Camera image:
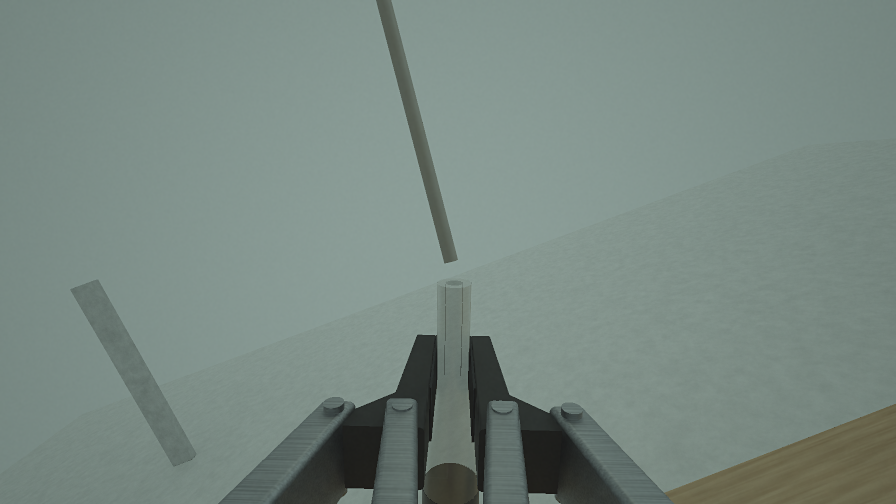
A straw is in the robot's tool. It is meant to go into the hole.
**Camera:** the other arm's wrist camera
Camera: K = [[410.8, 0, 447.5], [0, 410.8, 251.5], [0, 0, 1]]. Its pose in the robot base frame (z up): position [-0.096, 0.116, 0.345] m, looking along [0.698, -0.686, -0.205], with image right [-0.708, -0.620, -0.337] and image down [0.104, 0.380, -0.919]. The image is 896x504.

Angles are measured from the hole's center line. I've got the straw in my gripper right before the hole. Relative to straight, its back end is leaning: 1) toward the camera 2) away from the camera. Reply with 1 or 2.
2

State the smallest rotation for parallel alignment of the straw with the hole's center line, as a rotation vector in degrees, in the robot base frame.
[5, -16, -3]

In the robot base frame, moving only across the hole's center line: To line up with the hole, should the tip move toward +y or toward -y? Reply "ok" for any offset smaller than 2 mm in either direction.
ok

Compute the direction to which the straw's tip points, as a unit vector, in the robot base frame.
[-0.03, 0.16, -0.99]

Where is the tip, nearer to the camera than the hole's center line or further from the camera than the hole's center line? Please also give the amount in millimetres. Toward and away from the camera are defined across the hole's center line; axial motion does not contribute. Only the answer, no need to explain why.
2.0 mm further

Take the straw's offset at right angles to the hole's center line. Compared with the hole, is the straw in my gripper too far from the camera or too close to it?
It's too far from the camera.

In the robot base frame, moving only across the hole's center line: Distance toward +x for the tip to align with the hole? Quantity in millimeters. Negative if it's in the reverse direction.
-2.1

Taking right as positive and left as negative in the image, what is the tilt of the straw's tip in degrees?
15°

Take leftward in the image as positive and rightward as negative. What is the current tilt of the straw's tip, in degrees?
-15°

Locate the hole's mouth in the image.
[454, 282]

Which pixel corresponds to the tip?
[451, 261]

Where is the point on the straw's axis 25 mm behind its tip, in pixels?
[430, 180]

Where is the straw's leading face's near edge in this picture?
[450, 262]

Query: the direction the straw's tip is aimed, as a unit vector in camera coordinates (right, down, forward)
[0.25, 0.97, 0.07]

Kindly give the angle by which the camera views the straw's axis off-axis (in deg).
84

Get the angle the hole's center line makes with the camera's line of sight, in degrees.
74

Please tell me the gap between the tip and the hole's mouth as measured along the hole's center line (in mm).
6.2

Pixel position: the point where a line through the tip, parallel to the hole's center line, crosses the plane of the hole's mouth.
[450, 281]
